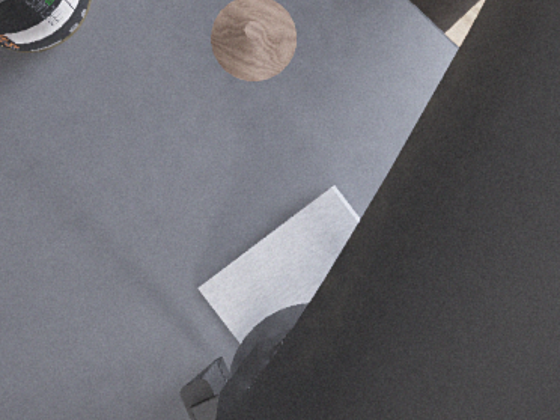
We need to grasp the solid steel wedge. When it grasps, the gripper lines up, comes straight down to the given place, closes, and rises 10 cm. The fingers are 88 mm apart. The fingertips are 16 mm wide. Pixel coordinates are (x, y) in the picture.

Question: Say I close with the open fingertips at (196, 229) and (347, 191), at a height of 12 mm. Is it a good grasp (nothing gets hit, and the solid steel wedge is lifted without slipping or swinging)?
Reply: No
